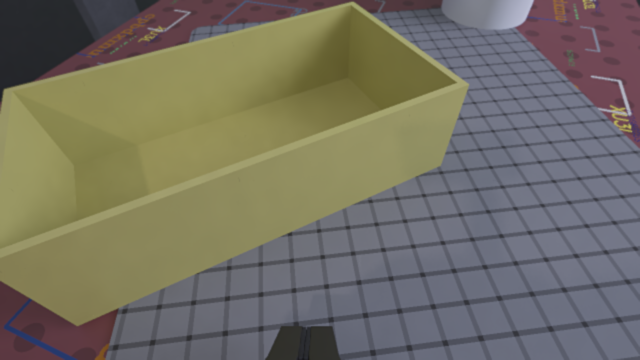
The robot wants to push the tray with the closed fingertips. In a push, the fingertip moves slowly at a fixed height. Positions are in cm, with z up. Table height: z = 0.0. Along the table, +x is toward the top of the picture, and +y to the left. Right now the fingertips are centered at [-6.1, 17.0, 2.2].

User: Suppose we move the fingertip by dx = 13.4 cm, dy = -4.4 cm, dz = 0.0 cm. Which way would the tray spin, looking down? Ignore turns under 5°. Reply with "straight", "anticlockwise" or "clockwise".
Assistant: anticlockwise

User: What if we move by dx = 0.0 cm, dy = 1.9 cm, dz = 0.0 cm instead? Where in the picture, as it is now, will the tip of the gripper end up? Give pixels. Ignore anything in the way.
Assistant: [258, 342]

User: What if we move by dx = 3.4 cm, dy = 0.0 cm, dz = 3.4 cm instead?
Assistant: [304, 216]
